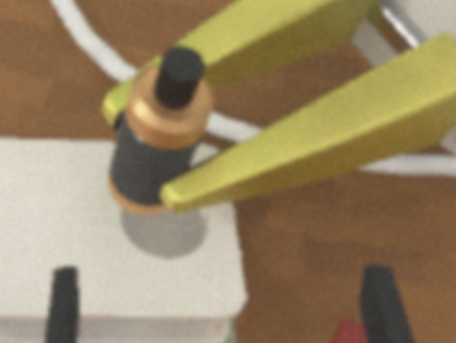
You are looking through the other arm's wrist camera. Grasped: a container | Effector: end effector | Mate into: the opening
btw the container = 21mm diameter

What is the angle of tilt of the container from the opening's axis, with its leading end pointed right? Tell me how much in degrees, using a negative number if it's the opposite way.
-2
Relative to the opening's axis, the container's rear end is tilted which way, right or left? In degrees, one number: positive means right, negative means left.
2
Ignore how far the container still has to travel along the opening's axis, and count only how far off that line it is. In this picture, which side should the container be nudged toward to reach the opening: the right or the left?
It should be nudged toward the right.
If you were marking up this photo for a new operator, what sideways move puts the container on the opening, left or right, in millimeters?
Right, 9 mm
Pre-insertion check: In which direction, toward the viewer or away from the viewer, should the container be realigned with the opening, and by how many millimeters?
Away from the viewer, 2 mm
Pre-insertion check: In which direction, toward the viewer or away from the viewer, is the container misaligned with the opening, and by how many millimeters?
Toward the viewer, 2 mm
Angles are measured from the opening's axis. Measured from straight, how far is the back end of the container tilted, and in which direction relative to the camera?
2°, toward the camera
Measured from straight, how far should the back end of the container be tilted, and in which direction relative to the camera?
2°, away from the camera
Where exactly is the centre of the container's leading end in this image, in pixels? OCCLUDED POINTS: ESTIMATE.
(142, 185)
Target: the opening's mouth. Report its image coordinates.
(165, 219)
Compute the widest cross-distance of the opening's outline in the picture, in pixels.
90 px
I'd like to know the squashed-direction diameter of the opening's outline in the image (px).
76 px
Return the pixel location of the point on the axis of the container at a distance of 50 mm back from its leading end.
(177, 82)
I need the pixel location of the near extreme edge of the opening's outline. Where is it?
(154, 256)
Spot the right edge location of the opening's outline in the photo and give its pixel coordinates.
(208, 231)
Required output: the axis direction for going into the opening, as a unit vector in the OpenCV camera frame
[-0.13, 0.58, 0.81]
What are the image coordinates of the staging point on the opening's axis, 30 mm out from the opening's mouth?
(182, 163)
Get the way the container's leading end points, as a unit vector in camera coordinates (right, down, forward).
[-0.15, 0.53, 0.83]
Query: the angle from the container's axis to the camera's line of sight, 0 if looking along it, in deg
32°
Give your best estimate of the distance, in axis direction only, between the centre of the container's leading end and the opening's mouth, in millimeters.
17 mm
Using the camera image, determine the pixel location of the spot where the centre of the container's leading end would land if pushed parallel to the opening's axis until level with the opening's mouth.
(134, 217)
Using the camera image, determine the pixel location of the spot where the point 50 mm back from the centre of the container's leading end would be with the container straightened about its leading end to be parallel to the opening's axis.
(171, 73)
